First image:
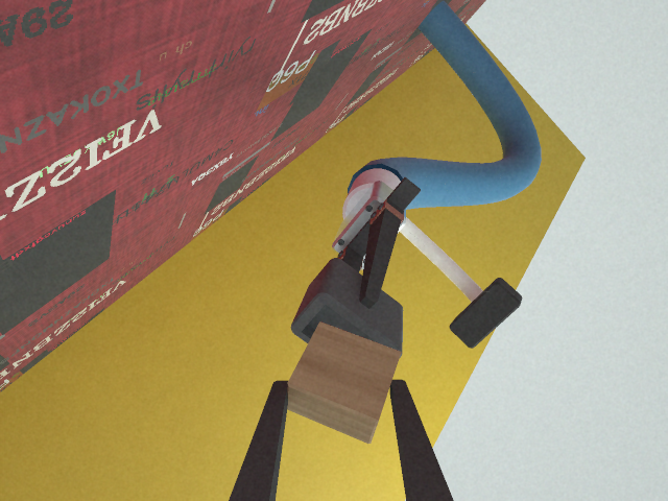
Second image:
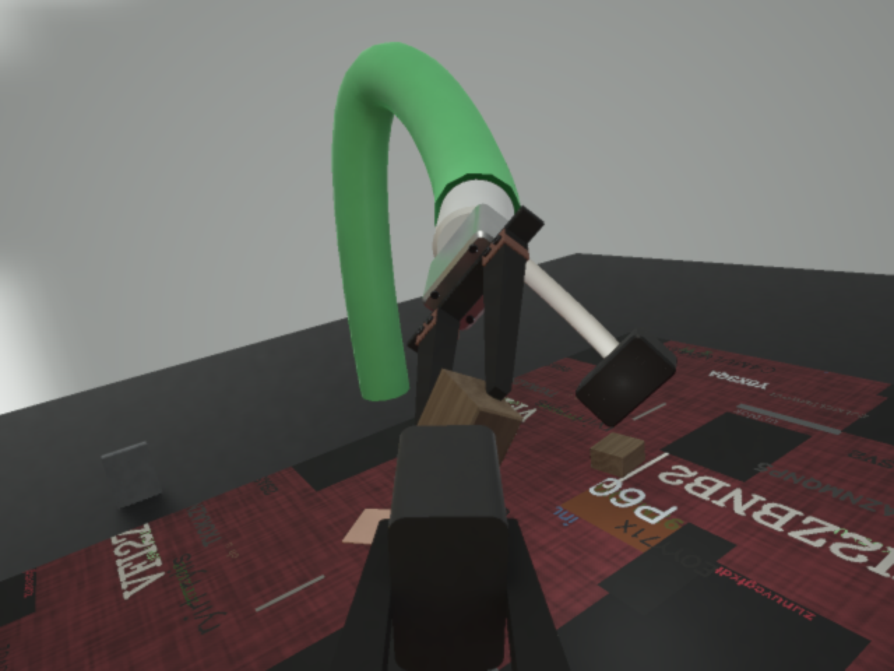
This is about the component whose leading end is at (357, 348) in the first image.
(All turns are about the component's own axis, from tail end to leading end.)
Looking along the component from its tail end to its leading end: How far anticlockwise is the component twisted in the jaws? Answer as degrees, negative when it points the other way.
-6.7
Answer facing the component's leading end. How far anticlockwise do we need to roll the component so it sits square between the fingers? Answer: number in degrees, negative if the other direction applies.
-6.7
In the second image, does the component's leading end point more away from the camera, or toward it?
Toward
